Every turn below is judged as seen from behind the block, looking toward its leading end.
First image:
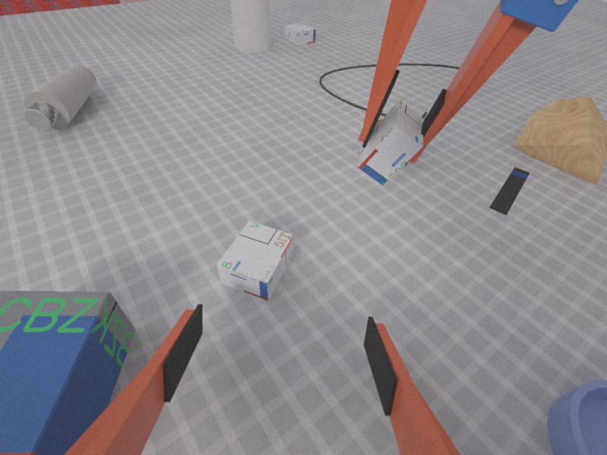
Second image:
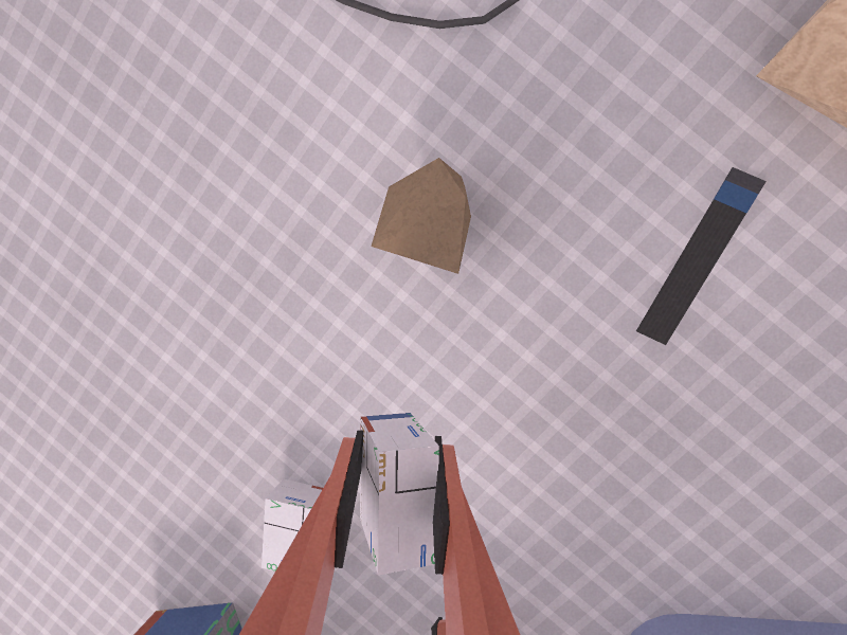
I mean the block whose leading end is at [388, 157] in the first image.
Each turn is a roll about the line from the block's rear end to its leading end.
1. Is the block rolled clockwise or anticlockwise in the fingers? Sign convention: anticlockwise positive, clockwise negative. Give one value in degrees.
+16
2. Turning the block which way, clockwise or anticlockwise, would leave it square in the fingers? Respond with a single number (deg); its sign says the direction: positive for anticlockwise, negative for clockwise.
-16
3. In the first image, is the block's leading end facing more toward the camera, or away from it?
Toward
